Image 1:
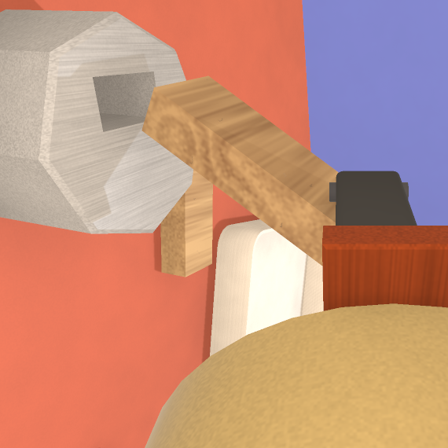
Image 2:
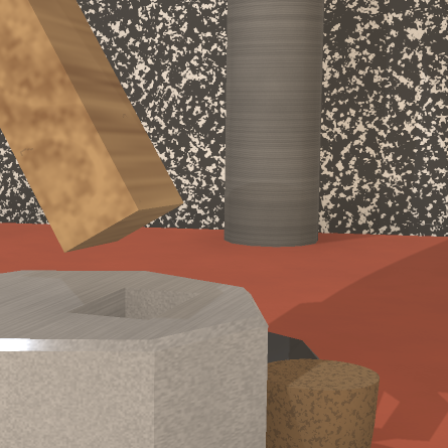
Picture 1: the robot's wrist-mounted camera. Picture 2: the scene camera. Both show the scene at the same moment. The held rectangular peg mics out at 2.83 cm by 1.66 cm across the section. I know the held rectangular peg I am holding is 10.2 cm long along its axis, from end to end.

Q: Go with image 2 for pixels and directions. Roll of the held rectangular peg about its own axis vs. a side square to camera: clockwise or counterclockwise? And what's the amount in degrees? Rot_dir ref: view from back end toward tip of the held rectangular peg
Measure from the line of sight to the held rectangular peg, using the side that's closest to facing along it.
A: Clockwise, 19.0°

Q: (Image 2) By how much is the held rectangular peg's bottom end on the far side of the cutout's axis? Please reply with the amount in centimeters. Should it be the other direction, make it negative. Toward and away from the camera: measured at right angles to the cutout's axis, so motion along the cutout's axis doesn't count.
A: -0.41

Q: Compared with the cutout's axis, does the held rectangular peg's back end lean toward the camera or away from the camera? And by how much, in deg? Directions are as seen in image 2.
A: Away, 14.0°

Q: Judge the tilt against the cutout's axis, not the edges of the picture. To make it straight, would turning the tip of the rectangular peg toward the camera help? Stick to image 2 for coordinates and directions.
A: No

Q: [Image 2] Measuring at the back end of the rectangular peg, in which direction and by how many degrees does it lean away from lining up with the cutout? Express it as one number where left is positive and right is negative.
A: +27.6°

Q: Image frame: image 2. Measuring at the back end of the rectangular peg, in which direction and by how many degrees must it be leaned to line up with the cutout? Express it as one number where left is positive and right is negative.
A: -27.6°

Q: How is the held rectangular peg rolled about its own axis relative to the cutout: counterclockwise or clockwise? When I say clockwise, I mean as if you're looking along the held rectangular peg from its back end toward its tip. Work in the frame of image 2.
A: Counterclockwise
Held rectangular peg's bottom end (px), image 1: [176, 101]
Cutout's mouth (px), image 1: [130, 99]
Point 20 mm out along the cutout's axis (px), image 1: [179, 103]
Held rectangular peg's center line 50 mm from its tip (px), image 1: [291, 187]
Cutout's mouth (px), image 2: [136, 302]
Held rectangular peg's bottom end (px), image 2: [127, 226]
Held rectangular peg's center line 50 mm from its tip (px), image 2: [11, 5]
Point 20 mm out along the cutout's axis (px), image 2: [136, 202]
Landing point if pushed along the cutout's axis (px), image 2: [126, 306]
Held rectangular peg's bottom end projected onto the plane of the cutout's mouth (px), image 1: [138, 98]

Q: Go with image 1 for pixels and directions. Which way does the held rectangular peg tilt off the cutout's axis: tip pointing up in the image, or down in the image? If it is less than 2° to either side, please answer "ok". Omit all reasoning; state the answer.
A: Up

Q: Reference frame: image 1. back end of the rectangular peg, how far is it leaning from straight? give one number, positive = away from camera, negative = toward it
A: +4.4°
